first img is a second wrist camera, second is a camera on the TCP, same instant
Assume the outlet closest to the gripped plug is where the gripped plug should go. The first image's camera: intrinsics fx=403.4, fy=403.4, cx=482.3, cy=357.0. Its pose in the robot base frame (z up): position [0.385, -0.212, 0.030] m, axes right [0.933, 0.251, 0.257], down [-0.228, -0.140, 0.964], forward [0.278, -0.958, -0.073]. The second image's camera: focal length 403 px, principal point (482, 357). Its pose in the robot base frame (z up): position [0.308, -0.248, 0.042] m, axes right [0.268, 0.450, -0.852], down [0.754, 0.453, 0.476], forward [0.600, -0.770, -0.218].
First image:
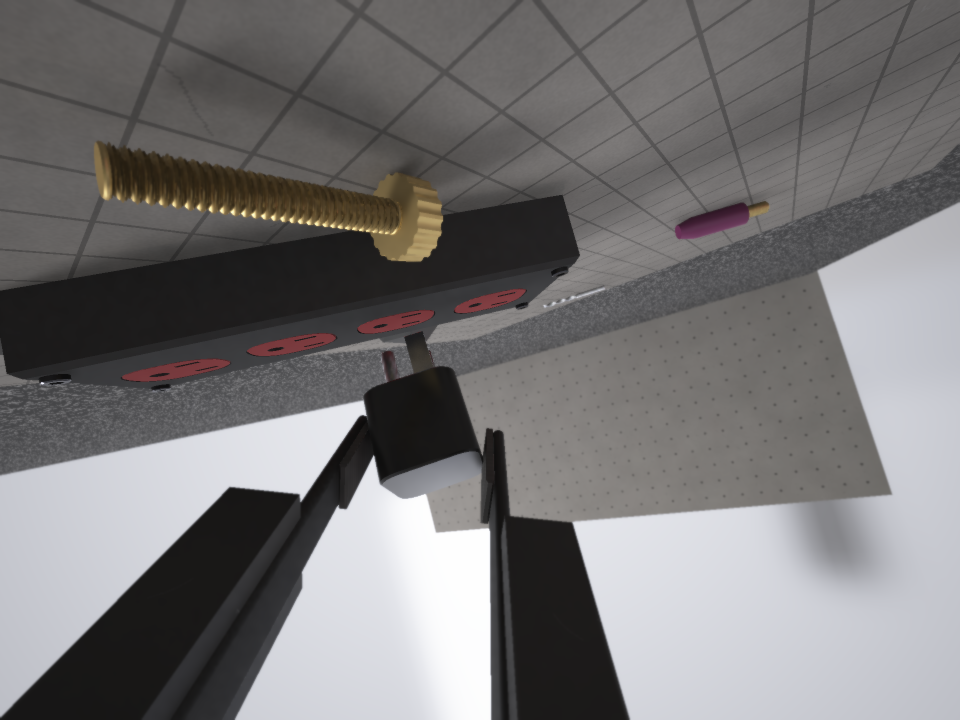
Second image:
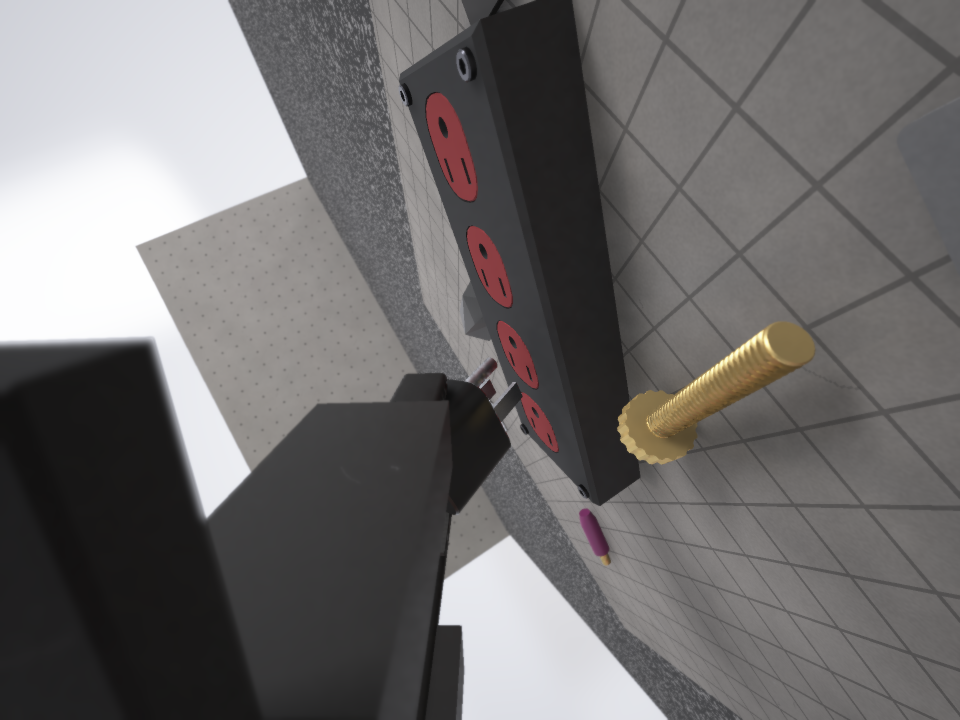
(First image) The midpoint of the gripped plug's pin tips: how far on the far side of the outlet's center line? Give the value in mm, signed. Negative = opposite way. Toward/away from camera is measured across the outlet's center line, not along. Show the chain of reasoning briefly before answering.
The first image: tip at (403, 348), outlet at (397, 322)
The second image: tip at (499, 375), outlet at (516, 355)
Let g be the gap along the axis, d the offset away from the first image's camera, and s the offset to the right in the first image
s ≈ 0.0 mm
In the first image it looks 9.2 mm out along the axis: 0.98 g + 0.21 d = 9.2
In the second image it looks 3.0 mm across the axis (down is positive): -0.57 d + 0.82 s = 3.0
Solving: g = 10.5 mm, d = -5.3 mm
Answer: -5.3
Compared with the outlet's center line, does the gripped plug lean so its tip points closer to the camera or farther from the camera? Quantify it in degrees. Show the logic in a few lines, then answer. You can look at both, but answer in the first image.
If it were straight, the gripped plug would be seen about 82° from end-on
It's seen about 57° from end-on
Its tail end leans 82 - 57 = 25° closer to the camera, so its tip points farther from the camera
Answer: Farther, 25 degrees
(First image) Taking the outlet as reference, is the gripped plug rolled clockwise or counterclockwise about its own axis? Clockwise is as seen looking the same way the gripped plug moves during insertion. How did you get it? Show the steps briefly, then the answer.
Across its tip, its midline runs from (380, 356) to (426, 341)
Matched to the outlet, that would run from (379, 354) to (426, 343)
So it's rolled about 8° counterclockwise
Answer: Counterclockwise
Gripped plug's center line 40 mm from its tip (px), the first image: (432, 458)
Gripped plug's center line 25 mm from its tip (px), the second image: (454, 424)
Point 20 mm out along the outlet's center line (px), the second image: (469, 382)
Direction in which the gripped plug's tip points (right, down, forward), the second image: [0.59, -0.60, 0.54]
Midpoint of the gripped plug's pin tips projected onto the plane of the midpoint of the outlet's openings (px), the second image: (524, 361)
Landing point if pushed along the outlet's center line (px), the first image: (396, 319)
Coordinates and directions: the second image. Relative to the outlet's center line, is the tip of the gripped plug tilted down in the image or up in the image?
Up
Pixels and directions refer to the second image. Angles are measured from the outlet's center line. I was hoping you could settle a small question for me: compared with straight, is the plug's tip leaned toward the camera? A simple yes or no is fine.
No
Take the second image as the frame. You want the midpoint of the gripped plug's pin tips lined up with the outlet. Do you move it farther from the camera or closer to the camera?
Farther
